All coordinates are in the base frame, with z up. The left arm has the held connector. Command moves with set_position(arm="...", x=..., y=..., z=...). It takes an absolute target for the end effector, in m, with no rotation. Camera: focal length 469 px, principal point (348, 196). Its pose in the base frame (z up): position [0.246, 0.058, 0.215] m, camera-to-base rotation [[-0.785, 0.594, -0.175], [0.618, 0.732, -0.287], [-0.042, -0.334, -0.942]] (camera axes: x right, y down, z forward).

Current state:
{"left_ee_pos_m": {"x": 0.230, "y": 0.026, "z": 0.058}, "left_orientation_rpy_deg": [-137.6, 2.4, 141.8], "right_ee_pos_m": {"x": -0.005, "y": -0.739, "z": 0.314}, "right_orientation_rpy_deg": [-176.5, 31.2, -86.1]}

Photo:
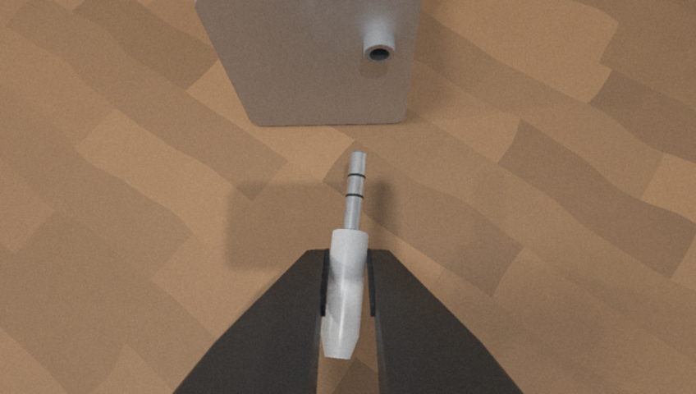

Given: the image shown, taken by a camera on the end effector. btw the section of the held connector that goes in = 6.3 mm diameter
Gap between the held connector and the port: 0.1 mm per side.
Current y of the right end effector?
-0.739
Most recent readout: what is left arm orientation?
[-137.6, 2.4, 141.8]
